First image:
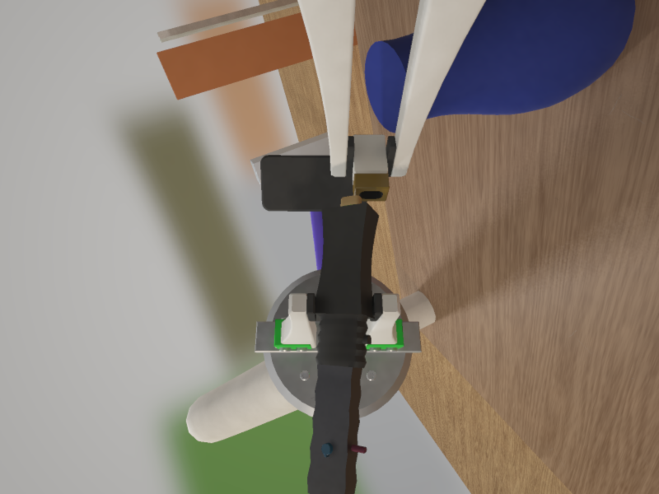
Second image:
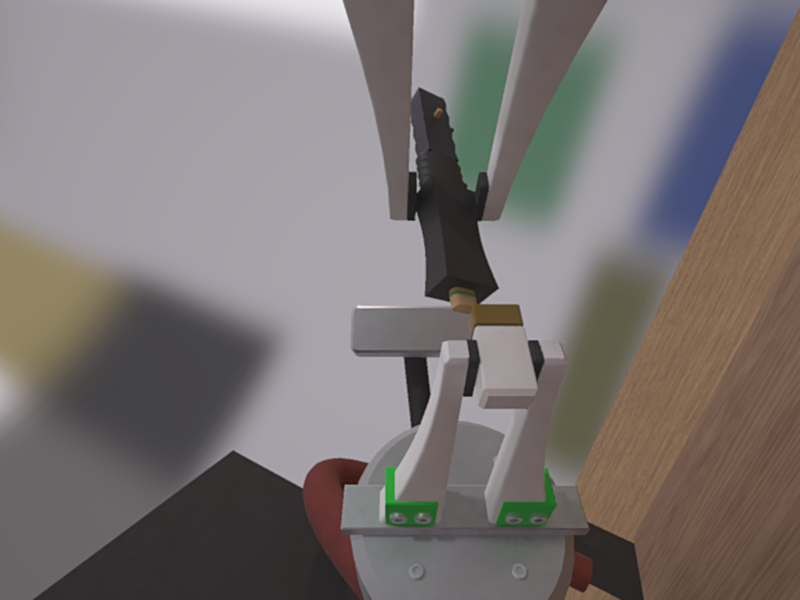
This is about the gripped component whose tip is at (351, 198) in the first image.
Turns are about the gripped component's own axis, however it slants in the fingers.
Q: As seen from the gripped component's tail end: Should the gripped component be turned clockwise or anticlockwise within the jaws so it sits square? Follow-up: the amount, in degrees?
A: 28.0° clockwise
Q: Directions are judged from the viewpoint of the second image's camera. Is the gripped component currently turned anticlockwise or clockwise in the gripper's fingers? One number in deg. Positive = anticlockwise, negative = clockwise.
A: -28.0
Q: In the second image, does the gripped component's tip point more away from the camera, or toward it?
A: Toward
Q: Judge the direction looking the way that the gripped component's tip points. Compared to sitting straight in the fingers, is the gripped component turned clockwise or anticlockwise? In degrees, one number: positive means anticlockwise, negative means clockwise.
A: 28.0
